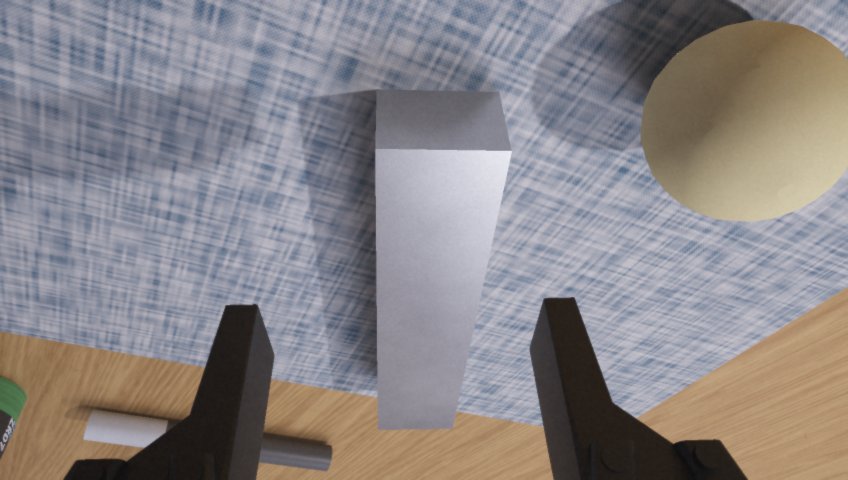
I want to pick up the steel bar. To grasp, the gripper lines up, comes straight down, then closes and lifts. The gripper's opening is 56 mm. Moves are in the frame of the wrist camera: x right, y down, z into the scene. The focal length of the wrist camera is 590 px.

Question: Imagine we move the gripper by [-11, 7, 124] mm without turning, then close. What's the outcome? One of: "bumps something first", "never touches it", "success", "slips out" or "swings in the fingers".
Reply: bumps something first

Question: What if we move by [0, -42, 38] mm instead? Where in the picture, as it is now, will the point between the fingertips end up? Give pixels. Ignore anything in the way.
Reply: [407, 154]

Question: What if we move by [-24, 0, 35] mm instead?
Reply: [318, 308]

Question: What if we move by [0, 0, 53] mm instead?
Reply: [409, 301]

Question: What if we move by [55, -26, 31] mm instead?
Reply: [615, 211]
